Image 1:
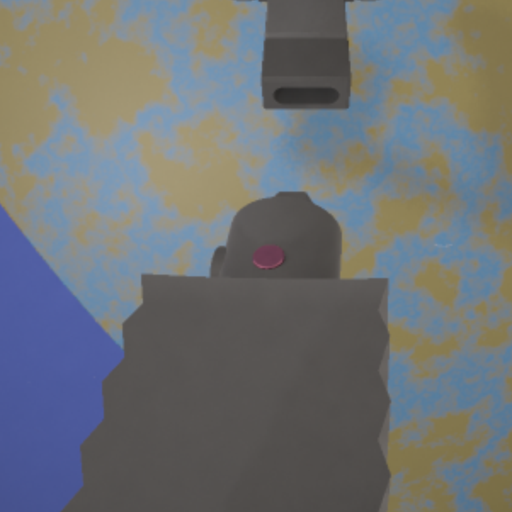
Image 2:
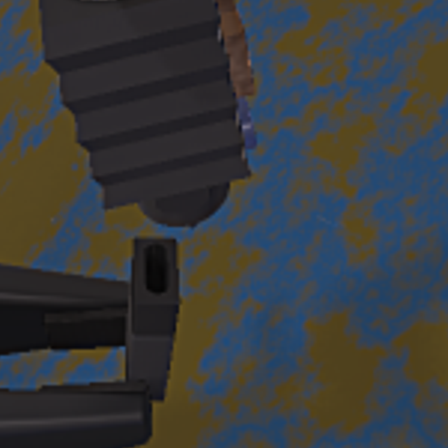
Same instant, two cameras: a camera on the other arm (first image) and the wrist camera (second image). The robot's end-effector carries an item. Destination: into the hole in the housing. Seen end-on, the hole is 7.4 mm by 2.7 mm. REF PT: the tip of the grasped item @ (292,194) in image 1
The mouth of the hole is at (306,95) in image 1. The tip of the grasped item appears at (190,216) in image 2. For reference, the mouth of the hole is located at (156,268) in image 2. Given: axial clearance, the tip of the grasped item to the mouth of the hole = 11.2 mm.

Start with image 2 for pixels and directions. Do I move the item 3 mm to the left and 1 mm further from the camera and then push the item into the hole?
Not yet. Tilt the item's rear end 13.7 deg to the right and 6.8 deg further from the camera, pivoting on its leading end. Roll it 5.9 deg clockwise, as seen from its rear end. Then make that move, and slide it straight in.
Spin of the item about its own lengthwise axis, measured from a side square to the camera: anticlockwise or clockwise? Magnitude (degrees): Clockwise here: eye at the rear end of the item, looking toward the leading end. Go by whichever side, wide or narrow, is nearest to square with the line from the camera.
clockwise, 3.5 deg
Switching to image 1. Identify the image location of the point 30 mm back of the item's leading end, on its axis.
(248,483)
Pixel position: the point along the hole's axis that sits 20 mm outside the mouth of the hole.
(306,258)
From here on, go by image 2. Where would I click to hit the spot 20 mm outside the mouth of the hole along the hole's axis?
(169,149)
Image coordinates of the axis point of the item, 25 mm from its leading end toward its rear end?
(145,56)
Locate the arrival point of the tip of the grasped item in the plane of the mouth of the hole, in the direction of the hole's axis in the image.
(181,278)
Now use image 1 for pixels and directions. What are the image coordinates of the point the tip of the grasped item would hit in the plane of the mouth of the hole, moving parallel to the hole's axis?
(293,113)
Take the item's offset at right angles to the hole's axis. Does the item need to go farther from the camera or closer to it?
Closer to the camera, by 3 mm.
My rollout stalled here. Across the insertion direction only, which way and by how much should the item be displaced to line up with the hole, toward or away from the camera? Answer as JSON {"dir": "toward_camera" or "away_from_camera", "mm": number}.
{"dir": "toward_camera", "mm": 3}
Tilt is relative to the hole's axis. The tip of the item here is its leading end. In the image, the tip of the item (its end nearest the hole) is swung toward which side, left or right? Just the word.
right
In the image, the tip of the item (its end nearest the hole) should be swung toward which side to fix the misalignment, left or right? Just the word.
left
